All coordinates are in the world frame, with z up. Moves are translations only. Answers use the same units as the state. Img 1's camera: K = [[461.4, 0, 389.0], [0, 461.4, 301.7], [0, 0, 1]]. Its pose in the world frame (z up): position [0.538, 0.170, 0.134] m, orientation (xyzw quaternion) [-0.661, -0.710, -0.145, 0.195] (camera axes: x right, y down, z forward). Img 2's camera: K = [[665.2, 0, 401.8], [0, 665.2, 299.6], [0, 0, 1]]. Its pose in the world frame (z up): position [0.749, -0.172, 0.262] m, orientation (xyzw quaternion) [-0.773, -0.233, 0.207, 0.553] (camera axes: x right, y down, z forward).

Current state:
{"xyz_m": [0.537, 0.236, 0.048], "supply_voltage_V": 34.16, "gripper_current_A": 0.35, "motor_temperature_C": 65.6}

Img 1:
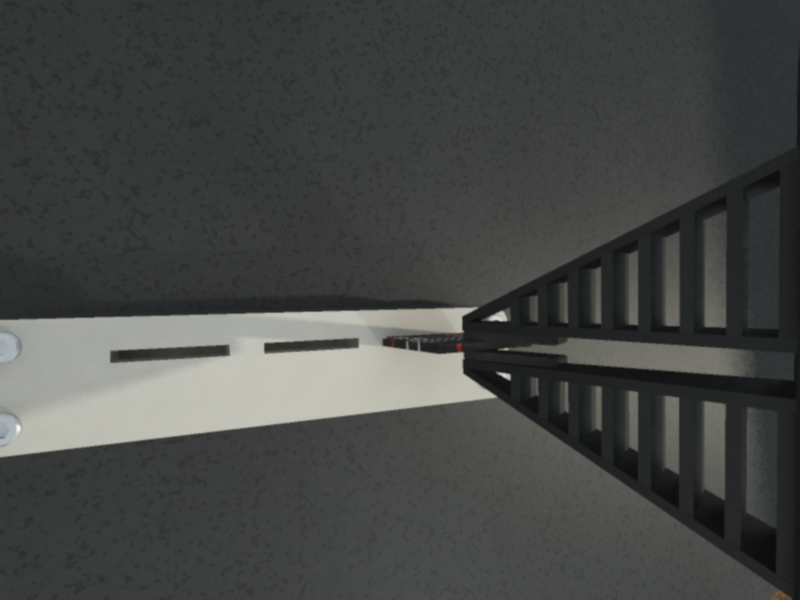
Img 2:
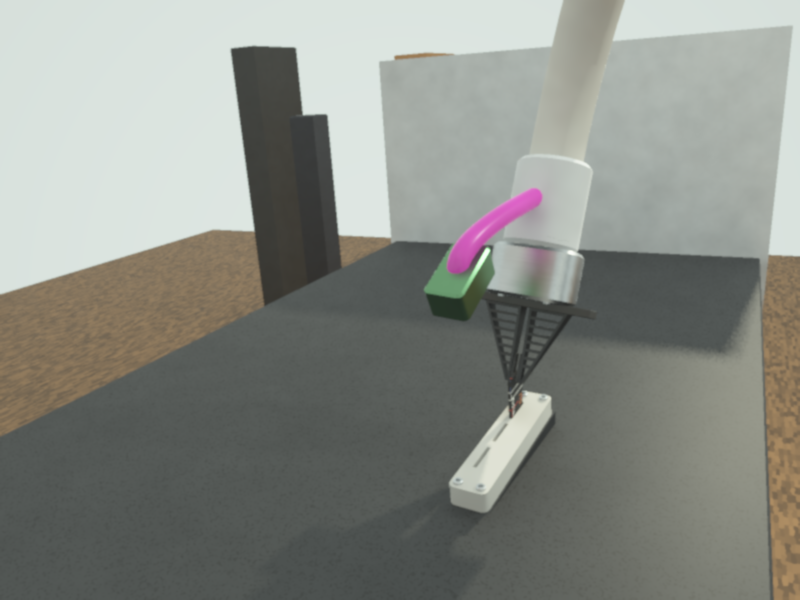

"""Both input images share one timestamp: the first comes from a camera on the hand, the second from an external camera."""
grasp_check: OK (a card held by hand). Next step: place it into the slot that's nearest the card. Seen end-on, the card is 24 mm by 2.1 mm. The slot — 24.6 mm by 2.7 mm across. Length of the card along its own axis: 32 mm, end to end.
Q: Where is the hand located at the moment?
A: [0.537, 0.236, 0.048]
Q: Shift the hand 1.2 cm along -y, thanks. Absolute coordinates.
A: [0.537, 0.224, 0.048]
